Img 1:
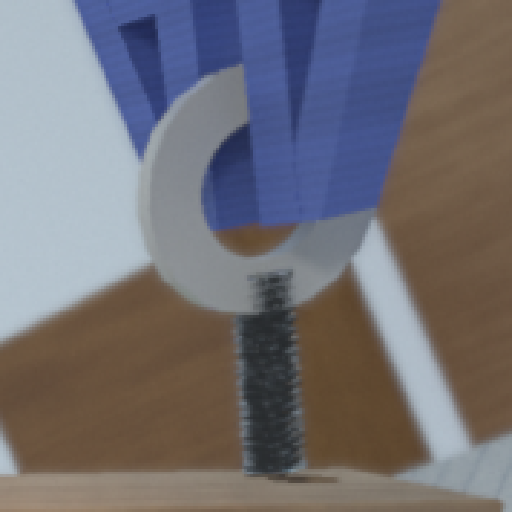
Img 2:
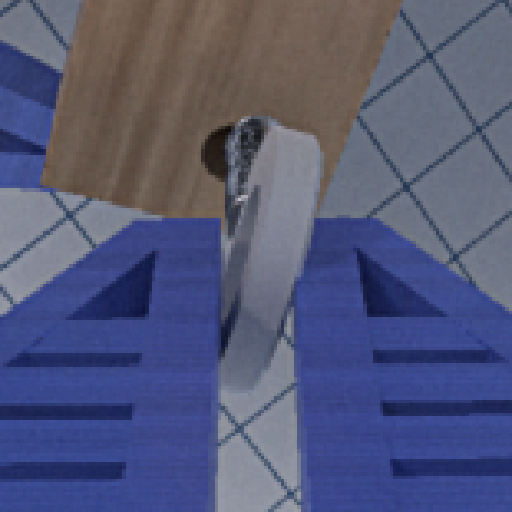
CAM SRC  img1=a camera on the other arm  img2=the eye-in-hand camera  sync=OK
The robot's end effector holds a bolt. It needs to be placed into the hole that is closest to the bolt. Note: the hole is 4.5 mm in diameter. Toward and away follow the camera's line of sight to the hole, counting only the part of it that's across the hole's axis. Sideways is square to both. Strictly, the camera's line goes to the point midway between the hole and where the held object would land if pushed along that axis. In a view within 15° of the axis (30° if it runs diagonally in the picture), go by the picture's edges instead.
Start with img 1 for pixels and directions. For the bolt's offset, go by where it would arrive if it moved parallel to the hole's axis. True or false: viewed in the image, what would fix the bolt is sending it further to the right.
True

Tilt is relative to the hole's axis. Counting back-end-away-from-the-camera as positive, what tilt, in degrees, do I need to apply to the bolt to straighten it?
7 degrees

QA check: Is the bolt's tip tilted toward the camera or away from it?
The tip is tilted 7° away from the camera.

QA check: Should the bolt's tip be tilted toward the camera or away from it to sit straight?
The tip should be tilted 7° toward the camera.

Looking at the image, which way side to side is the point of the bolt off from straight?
Right

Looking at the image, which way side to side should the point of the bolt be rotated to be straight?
Left
